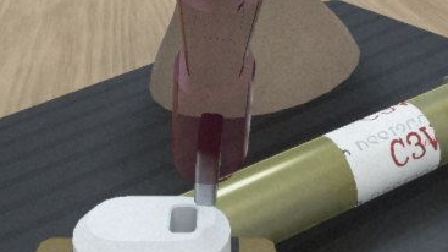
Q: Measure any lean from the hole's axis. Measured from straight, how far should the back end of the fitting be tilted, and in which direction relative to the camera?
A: 10.7°, away from the camera

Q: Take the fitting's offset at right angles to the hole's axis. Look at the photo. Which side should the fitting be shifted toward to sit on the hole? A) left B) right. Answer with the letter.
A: A

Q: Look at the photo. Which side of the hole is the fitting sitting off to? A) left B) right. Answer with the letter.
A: B

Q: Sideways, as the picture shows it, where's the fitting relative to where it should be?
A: Too far right

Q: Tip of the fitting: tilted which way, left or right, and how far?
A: 3.2° to the left
